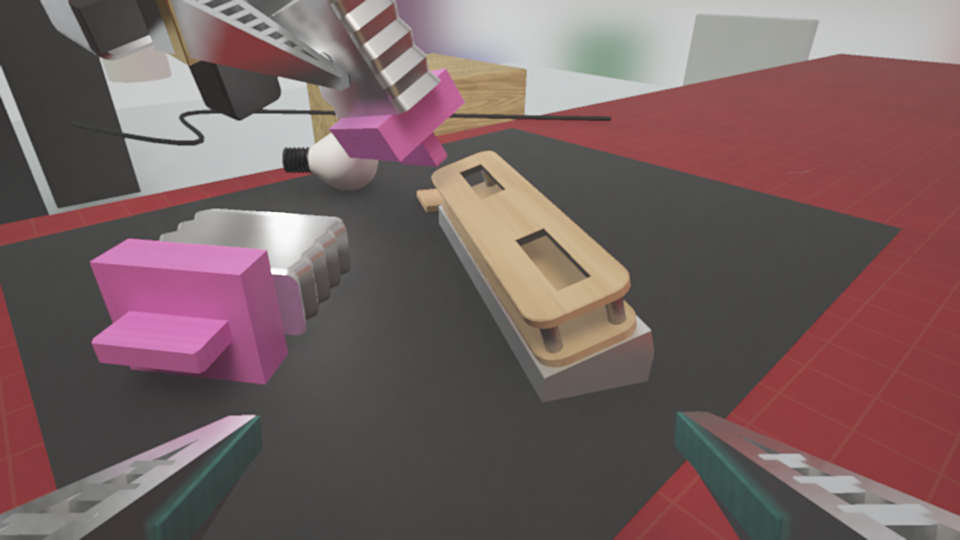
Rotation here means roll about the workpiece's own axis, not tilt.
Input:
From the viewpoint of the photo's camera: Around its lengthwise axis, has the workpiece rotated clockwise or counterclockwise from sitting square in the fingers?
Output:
Clockwise
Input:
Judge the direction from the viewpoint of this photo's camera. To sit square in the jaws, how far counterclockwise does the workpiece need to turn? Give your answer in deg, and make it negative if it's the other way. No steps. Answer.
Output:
11
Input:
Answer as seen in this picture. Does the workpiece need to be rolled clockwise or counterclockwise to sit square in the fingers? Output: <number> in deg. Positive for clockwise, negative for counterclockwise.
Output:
-11
